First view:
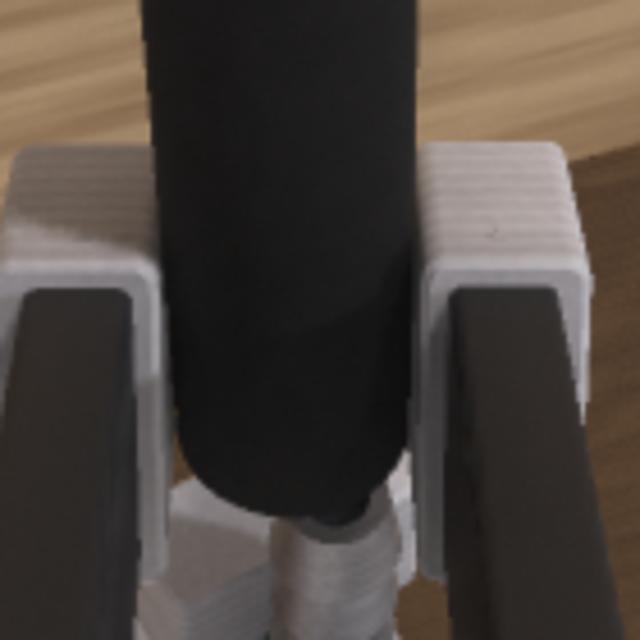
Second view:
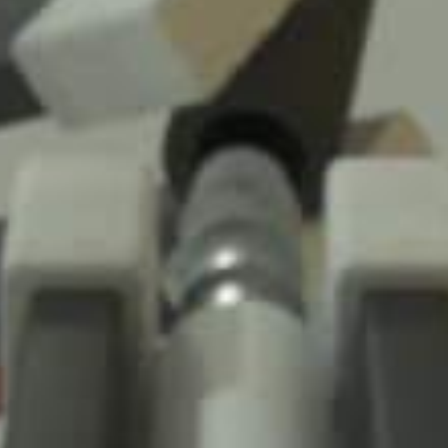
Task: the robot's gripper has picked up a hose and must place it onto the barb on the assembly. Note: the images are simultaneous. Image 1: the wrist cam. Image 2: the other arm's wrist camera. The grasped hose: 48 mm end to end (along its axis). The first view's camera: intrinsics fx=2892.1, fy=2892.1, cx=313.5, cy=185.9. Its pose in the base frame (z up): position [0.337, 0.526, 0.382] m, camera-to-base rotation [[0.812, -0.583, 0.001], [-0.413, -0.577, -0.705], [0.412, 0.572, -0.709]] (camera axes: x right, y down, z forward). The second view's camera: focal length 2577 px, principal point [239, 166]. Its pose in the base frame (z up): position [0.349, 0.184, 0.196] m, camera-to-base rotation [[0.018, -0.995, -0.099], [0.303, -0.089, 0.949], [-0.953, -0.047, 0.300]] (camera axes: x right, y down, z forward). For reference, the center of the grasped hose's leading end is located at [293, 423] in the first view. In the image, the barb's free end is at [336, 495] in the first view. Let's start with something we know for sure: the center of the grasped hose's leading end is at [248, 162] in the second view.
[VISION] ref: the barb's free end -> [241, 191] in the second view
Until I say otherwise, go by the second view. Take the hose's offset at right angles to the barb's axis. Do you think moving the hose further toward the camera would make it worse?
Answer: No

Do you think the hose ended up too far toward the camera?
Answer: No

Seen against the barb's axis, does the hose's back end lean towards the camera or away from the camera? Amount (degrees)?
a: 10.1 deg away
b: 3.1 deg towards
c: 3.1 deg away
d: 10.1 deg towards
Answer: b

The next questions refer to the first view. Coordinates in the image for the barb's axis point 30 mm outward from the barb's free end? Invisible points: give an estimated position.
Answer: [341, 268]

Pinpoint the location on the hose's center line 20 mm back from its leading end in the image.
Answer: [286, 222]

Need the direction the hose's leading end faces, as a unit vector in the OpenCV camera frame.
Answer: [0.02, 0.65, 0.76]

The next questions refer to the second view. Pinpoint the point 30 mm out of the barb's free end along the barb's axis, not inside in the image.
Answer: [241, 50]

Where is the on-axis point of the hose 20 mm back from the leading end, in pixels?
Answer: [277, 61]

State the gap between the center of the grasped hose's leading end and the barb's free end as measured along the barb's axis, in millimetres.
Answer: 12

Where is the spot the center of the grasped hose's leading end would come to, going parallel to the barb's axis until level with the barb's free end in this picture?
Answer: [249, 225]

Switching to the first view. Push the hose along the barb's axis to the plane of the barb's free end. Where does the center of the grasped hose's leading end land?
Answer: [293, 508]
